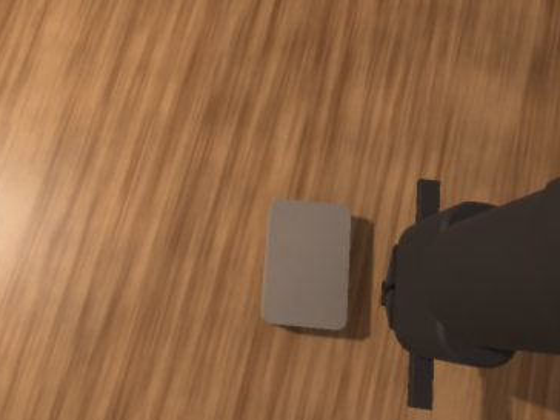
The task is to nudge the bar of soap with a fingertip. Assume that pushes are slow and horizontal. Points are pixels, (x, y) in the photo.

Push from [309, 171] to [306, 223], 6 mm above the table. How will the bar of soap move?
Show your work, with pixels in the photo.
In the photo, it goes mostly down.
The center of mass is at [305, 264].
The push's line passes through the center of mass.
Pushing down, through the center of mass, slides it with almost no turn.
Answer: It slides along with almost no turn.
